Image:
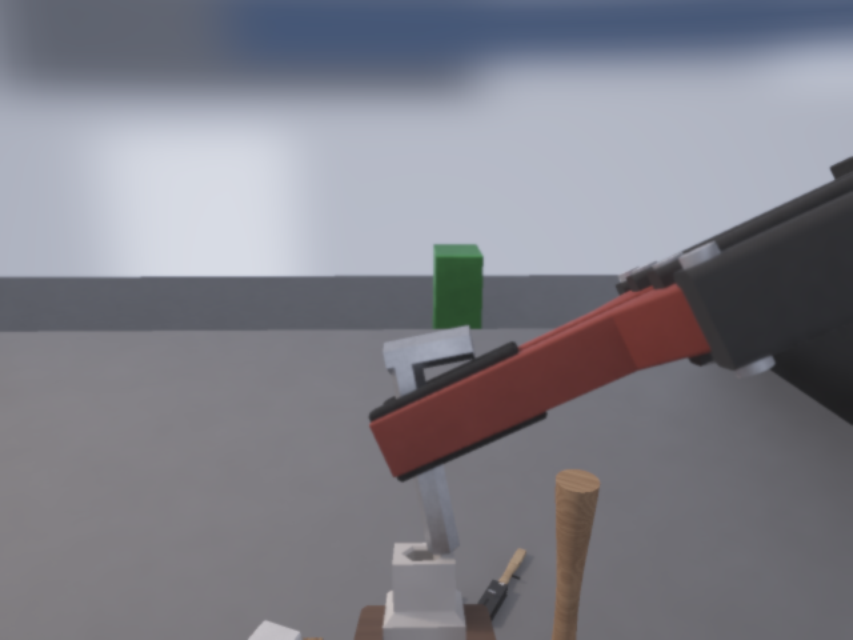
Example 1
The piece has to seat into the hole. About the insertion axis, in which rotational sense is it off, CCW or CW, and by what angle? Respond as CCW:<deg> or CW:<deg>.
CW:8
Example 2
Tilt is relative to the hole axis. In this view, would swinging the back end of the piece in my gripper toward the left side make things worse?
Yes
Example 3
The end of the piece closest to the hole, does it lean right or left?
It leans right.
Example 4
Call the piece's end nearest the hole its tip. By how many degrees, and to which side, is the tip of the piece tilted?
11° to the right
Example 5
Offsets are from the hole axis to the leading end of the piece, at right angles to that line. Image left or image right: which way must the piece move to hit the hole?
Image left
